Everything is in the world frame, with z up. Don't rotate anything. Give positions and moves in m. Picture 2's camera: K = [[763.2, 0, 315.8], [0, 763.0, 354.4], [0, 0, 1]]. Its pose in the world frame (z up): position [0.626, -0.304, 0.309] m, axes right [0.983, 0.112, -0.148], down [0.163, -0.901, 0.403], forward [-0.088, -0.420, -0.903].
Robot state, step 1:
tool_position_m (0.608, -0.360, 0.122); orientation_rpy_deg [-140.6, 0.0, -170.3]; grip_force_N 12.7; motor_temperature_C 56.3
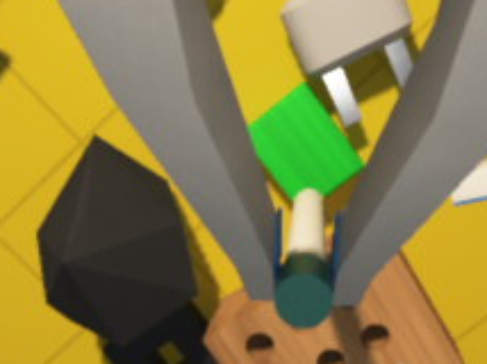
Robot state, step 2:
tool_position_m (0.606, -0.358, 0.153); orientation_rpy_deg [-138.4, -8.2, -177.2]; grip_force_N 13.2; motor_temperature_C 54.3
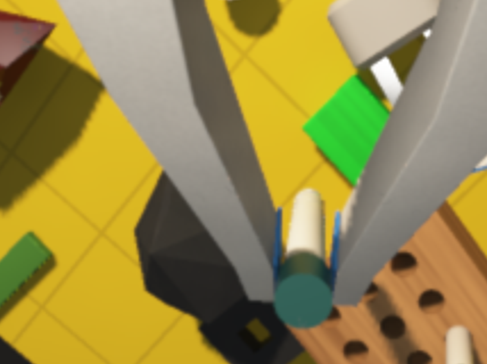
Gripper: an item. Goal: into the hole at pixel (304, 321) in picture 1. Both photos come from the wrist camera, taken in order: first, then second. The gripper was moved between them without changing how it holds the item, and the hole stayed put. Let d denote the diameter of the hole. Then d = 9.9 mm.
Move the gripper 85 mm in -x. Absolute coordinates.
(0.521, -0.358, 0.153)
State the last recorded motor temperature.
54.3 C
